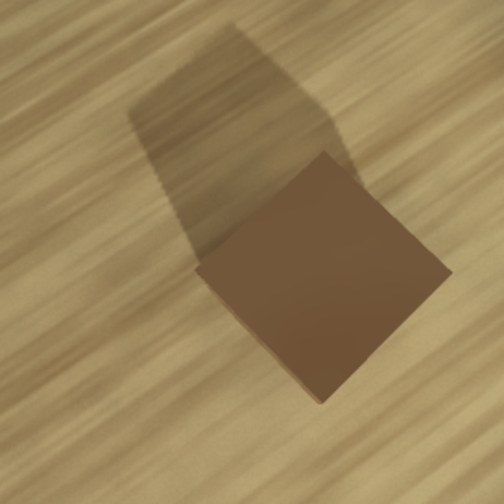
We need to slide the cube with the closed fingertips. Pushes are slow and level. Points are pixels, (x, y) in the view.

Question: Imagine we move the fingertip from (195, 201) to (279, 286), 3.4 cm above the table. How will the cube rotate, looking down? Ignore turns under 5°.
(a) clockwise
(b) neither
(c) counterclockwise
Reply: c
